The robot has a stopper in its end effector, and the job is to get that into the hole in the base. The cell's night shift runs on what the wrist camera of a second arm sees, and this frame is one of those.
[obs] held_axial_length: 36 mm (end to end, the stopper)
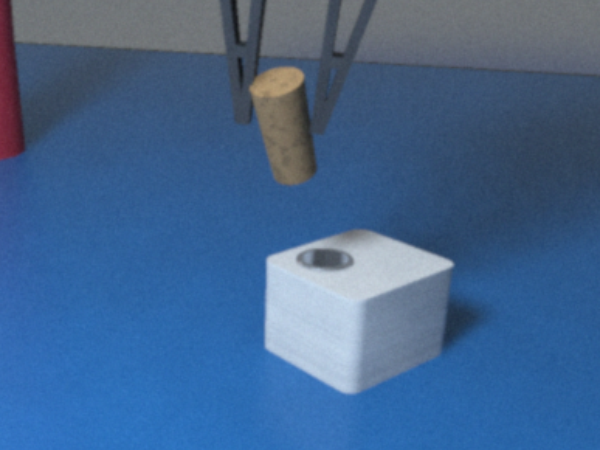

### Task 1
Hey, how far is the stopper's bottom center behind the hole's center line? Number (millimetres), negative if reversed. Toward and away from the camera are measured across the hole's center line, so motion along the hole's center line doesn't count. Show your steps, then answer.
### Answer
Bottom at (295, 171), hole at (325, 258)
Gap along the axis ≈ 37.9 mm
Pushed straight in, it lands at (291, 270)
Its miss has a component of 13.1 px toward the viewer
Scale that way ≈ 1.01 px/mm
Offset = 13.1 / 1.01 = 13.0 mm
Answer: -13.0

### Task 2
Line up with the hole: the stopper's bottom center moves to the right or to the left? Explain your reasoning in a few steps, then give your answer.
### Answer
Bottom at (295, 171), hole at (325, 258)
Gap along the axis ≈ 37.9 mm
Pushed straight in, it lands at (291, 270)
Its miss has a component of 33.1 px to the left
Scale that way ≈ 2.64 px/mm
Offset = 33.1 / 2.64 = 12.5 mm
Answer: Right

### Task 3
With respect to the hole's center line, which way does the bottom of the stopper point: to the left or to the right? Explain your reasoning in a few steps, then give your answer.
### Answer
Bottom at (295, 171)
30 mm back along its center line: (279, 97)
If it were straight, that would be at (298, 84)
The difference has a component of 17.6 px to the left
At about 3.0 px/mm, that's 17.6 / 3.0 = 5.9 mm
Its top leans asin(5.9 / 30) = 11° that way, so its bottom points to the right
Answer: Right

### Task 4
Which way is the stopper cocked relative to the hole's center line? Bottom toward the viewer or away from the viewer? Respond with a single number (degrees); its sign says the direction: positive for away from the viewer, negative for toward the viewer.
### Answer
19

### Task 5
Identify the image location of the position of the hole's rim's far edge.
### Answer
(325, 249)

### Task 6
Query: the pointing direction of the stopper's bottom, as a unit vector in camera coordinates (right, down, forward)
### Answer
[0.26, 0.68, 0.69]

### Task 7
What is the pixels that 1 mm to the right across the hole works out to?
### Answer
2.6

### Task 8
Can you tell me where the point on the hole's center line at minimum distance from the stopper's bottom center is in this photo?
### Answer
(330, 162)

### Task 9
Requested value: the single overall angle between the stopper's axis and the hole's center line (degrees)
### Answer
22°
